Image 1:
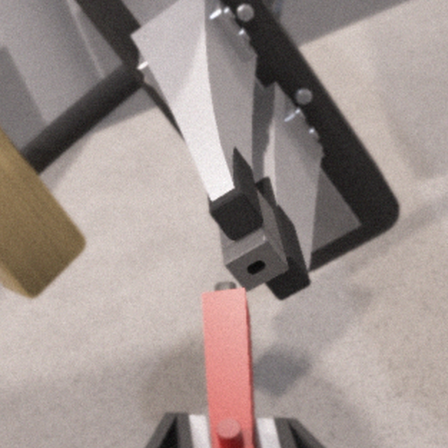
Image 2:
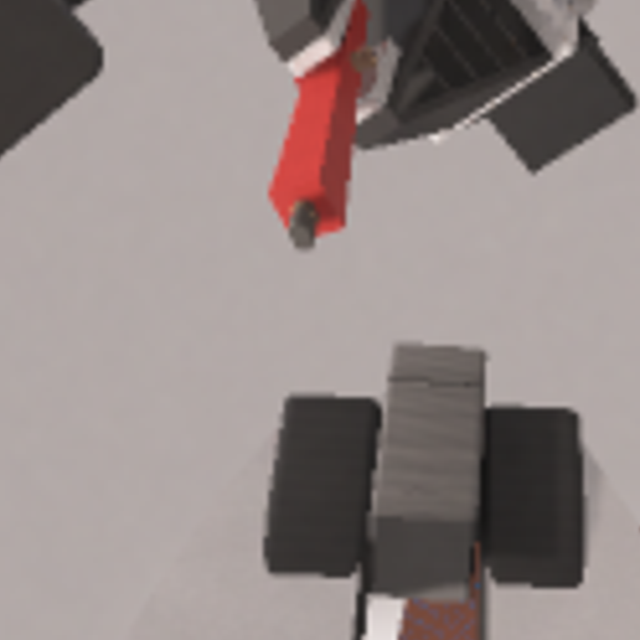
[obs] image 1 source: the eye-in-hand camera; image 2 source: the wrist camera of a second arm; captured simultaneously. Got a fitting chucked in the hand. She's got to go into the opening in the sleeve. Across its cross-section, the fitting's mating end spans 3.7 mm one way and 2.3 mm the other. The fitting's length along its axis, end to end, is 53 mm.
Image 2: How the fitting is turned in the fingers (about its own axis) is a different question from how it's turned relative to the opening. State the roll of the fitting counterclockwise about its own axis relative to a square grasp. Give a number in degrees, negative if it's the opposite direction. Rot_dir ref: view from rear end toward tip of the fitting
+17
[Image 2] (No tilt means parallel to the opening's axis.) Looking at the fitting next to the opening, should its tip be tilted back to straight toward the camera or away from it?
Its tip should be tilted back toward the camera.
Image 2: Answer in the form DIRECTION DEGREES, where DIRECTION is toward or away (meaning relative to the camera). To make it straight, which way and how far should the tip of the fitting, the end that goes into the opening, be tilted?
toward 3
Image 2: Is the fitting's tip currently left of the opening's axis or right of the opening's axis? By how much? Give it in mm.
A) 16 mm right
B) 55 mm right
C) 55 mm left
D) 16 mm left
D
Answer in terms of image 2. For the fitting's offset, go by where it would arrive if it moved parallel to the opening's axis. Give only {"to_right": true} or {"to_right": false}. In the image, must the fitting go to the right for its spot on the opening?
{"to_right": true}
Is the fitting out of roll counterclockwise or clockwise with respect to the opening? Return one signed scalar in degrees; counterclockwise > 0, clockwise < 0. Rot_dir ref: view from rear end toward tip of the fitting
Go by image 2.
-24
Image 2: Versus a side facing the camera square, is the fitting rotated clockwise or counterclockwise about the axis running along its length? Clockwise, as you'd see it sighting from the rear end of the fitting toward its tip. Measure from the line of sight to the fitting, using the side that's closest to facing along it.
clockwise
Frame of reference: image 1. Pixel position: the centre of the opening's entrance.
(256, 267)
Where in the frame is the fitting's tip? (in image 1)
(225, 286)
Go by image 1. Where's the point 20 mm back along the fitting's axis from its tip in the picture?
(229, 373)
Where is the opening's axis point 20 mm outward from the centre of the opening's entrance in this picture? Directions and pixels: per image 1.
(269, 330)
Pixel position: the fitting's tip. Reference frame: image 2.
(300, 238)
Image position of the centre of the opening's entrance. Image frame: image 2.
(437, 386)
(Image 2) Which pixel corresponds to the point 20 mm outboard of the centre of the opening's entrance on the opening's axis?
(448, 270)
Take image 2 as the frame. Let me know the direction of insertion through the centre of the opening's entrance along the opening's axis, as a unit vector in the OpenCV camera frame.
[-0.03, 0.65, -0.76]
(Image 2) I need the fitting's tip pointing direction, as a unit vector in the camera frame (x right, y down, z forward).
[-0.03, 0.70, -0.72]
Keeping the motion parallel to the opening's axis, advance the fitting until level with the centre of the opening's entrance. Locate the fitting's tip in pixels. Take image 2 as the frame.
(269, 380)
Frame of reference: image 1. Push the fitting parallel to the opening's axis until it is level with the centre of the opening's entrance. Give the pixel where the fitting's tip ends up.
(214, 210)
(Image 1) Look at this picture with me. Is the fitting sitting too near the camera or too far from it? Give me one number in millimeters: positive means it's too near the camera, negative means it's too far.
+15 mm
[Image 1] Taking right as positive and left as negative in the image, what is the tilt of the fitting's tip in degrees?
3°
